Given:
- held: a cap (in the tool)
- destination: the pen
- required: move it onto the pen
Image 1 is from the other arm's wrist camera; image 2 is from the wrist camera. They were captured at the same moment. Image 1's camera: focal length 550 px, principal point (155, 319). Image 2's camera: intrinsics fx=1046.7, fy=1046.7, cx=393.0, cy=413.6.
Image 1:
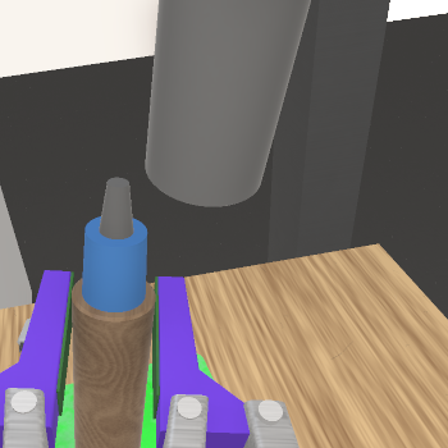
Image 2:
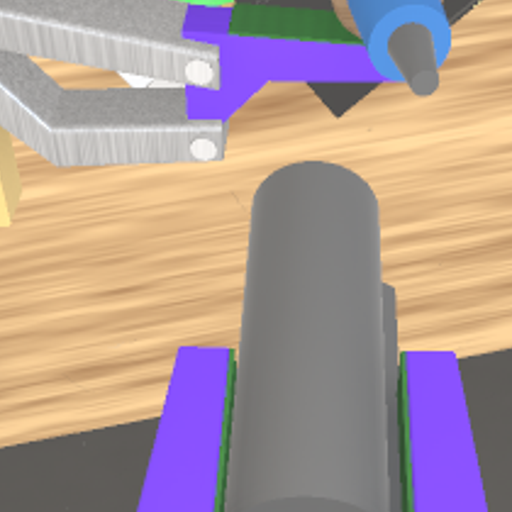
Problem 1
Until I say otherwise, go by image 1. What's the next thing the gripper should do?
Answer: Swing the cap's back end 9 deg to the far side, pivoting on its leading end. Shift the cap 14 mm left and 16 mm to the far side. Then guide it straight on.
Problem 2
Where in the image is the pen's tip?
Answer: (118, 182)
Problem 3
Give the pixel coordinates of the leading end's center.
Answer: (203, 171)
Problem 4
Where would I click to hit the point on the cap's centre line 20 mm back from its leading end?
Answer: (227, 36)
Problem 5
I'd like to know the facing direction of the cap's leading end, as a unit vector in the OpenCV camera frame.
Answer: [-0.09, 0.65, 0.75]
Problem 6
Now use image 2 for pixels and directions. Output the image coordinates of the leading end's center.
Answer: (315, 212)
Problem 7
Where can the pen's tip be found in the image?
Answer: (425, 83)
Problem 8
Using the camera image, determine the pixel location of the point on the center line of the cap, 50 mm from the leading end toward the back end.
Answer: (307, 500)
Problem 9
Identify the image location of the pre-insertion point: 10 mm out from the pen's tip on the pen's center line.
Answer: (440, 124)
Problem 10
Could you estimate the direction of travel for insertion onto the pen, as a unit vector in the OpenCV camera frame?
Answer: [-0.19, -0.75, 0.63]
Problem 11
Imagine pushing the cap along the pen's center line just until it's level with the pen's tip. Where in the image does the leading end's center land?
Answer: (304, 165)
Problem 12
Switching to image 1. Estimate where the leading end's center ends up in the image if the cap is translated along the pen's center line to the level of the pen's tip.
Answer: (194, 232)
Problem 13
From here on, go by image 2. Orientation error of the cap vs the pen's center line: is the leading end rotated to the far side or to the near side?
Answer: Far side
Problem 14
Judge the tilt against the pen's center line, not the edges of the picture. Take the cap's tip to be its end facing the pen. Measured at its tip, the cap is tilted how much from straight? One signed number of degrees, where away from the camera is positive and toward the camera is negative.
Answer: +3°
